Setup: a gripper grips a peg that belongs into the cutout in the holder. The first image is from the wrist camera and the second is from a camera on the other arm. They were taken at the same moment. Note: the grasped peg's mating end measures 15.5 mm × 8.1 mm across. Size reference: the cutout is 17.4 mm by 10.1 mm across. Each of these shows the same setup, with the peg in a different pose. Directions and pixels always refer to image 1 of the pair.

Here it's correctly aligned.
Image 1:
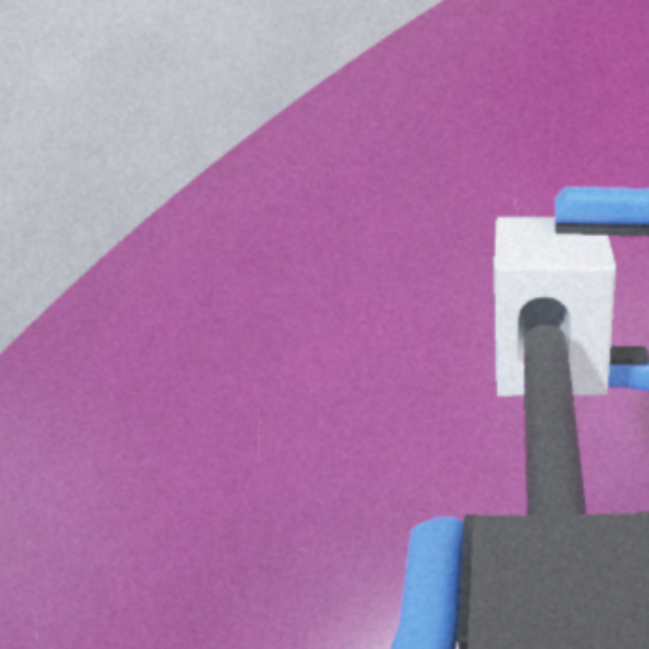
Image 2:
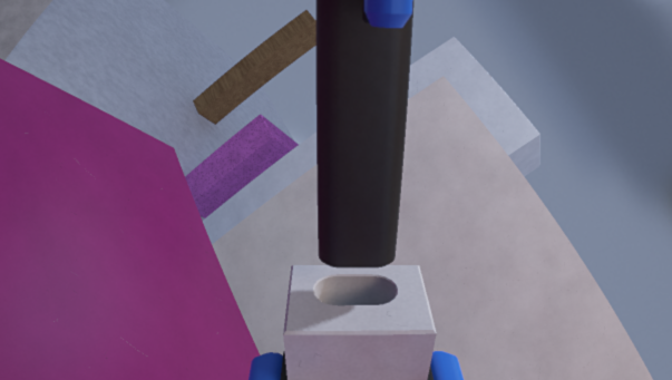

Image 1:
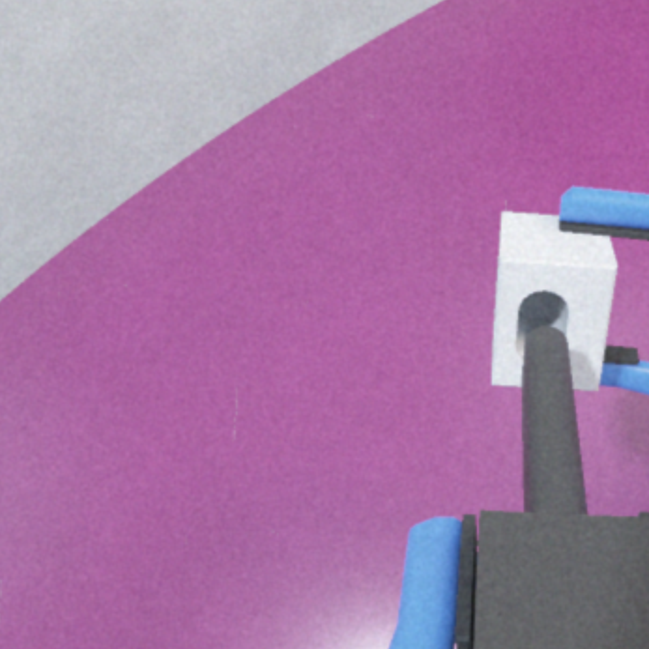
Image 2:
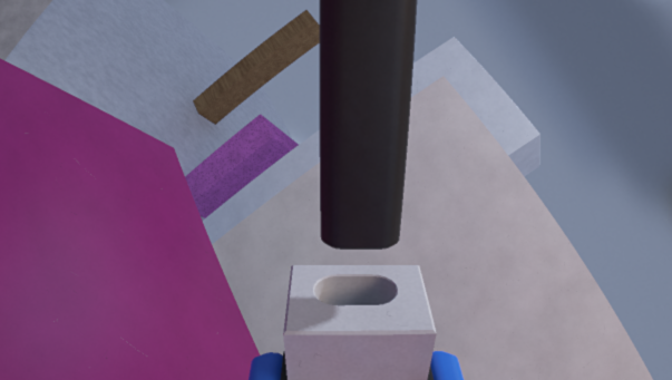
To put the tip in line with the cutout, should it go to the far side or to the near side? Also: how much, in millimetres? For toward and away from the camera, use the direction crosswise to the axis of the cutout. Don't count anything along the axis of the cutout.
0.5 mm to the far side
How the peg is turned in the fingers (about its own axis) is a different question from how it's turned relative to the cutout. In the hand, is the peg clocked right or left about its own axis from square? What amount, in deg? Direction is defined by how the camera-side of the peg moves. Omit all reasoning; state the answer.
5° right
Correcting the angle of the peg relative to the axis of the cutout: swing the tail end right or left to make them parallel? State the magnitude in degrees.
0°
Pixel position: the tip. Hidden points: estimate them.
[544, 359]
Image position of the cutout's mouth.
[541, 330]
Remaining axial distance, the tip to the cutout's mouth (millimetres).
12.0 mm

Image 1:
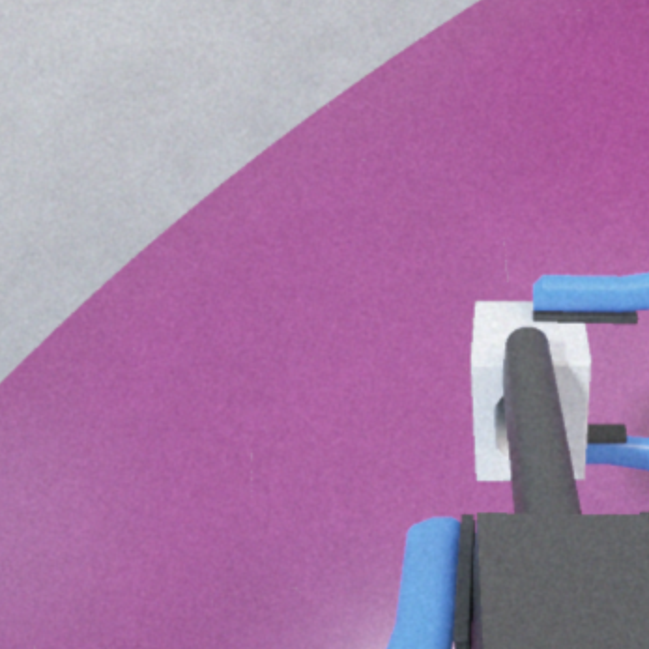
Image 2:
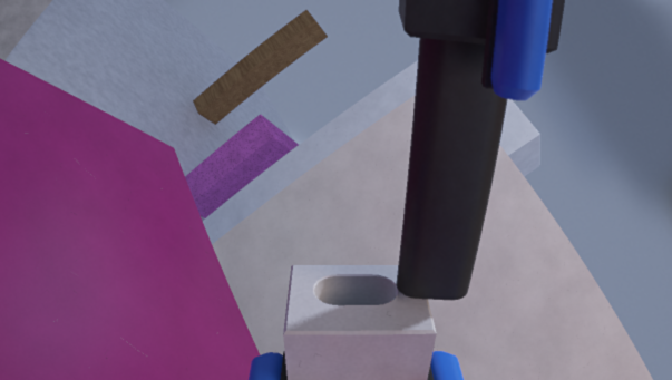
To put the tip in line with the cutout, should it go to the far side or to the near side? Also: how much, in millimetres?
16.1 mm to the far side
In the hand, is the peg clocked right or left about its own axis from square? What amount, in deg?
5° right
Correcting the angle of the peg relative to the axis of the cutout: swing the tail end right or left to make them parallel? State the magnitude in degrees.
3° left
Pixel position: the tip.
[524, 359]
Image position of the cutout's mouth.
[520, 427]
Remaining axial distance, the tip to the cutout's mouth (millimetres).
0.3 mm

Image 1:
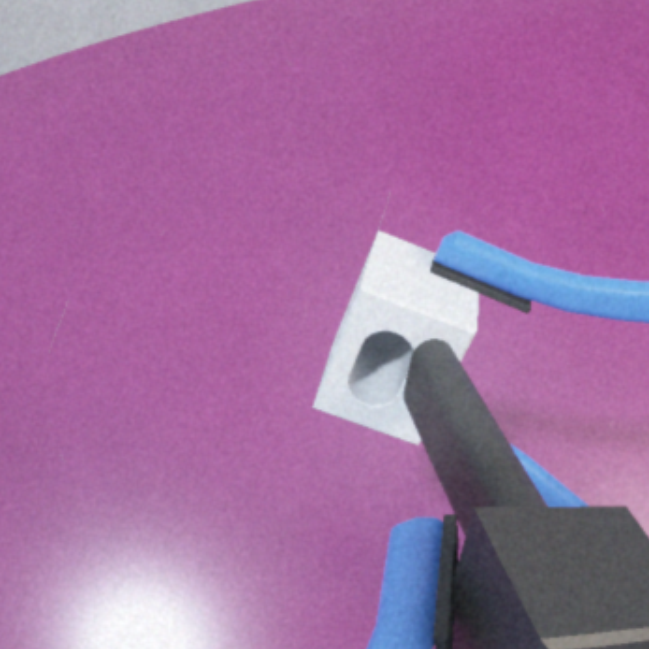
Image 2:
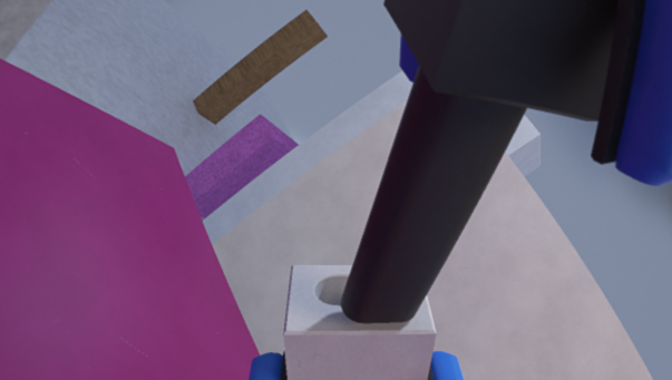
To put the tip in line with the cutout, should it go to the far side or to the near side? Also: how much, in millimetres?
2.2 mm to the far side
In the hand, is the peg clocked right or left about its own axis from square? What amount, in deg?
16° right
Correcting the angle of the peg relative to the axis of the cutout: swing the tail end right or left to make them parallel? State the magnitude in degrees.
18° left
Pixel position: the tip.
[426, 373]
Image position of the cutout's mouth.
[380, 370]
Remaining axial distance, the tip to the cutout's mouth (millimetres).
1.6 mm
